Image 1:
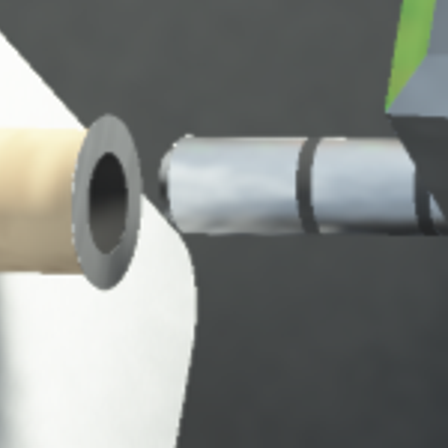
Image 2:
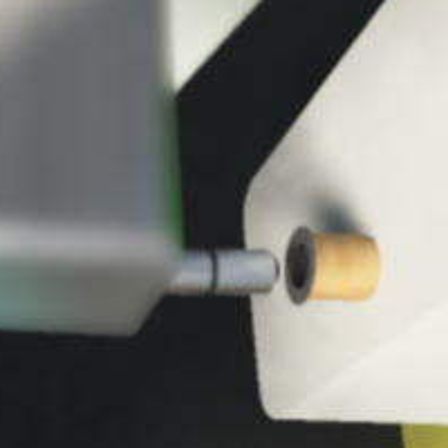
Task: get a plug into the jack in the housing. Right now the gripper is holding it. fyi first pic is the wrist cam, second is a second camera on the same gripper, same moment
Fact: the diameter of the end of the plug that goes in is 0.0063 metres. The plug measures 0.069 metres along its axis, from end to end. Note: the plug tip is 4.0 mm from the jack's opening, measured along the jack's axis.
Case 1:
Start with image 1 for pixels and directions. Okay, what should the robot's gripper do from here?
Shift the plug 1.4 mm toward the bottom of the picture. Then push it straight in.
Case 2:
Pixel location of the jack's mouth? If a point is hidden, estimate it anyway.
(107, 203)
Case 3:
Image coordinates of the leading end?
(171, 184)
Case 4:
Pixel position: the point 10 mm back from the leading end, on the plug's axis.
(325, 186)
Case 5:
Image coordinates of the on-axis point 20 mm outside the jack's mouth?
(415, 214)
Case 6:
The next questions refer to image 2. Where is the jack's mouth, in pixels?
(299, 265)
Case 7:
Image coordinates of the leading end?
(273, 272)
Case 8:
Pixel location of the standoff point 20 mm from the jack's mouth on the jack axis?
(161, 260)
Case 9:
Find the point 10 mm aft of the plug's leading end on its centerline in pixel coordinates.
(204, 271)
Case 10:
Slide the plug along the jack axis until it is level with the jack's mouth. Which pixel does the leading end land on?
(301, 273)
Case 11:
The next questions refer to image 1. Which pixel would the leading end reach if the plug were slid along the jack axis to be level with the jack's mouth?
(109, 182)
